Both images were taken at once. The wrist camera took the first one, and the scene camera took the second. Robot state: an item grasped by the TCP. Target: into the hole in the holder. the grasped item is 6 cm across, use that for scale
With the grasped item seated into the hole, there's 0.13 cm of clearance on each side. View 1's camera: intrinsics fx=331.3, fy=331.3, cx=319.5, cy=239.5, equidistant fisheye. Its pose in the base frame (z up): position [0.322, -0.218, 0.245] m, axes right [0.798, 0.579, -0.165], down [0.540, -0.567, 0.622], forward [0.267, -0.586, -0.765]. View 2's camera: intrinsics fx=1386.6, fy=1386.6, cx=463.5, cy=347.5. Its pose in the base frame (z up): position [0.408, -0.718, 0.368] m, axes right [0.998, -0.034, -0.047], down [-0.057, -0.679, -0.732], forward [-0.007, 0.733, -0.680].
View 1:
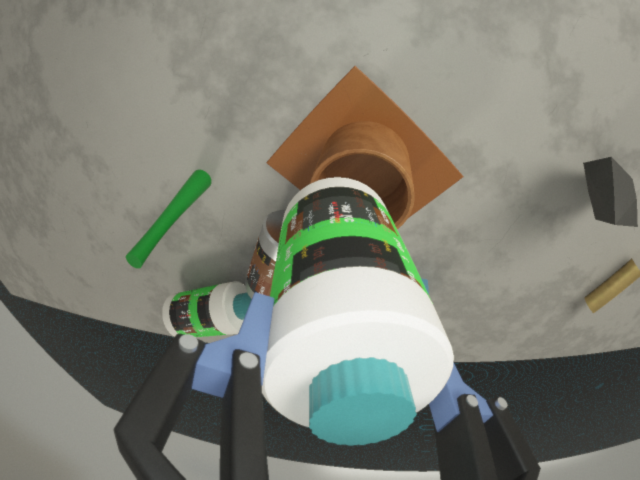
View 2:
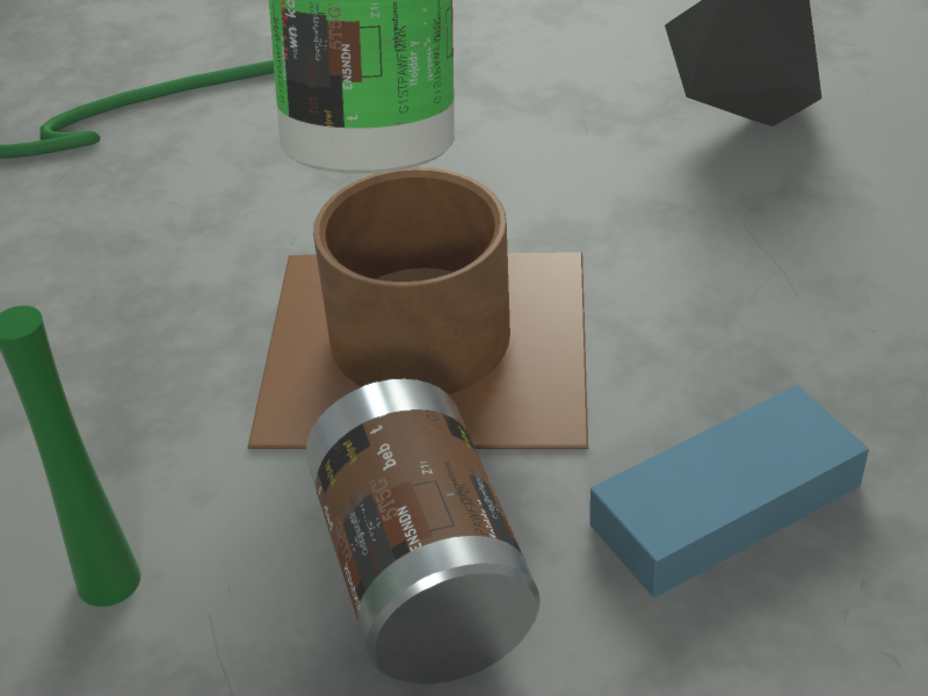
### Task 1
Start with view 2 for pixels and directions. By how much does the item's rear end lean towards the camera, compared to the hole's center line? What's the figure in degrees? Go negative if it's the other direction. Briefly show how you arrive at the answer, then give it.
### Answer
Leading end at [367, 144]
30 mm back along its center line: [363, 59]
If it were straight, that would be at [359, 69]
The difference has a component of 12.0 px farther from the camera
At about 1.58 px/mm, that's 12.0 / 1.58 = 7.6 mm
Its rear end leans asin(7.6 / 30) = 15° that way, so its leading end points closer to the camera
Final answer: -15
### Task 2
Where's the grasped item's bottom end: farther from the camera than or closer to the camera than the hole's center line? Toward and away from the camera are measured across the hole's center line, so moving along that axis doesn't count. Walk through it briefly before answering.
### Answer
View 2: leading end at [367, 144], hole at [409, 223]
View 1: leading end at [335, 227], hole at [361, 198]
Let g be the gap along the axis, d the offset away from view 2's camera, and s the offset to the right in view 2
s ≈ -12.0 mm
In view 2 it looks 28.2 mm out along the axis: 0.79 g + 0.61 d + 0.01 s = 28.2
In view 1 it looks 17.7 mm out along the axis: 0.52 g - 0.73 d + 0.43 s = 17.7
Solving: g = 38.7 mm, d = -3.7 mm
Final answer: Closer
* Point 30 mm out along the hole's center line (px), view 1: [357, 225]
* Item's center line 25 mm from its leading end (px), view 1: [339, 249]
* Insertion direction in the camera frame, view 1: [0.16, -0.62, 0.77]
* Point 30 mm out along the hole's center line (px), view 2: [403, 155]
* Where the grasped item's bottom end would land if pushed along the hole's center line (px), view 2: [377, 232]
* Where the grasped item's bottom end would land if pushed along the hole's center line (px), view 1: [343, 192]
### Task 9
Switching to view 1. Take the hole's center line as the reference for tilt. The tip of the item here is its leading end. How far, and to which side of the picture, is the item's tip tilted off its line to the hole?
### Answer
10° to the left
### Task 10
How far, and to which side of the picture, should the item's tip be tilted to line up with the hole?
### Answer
10° to the right
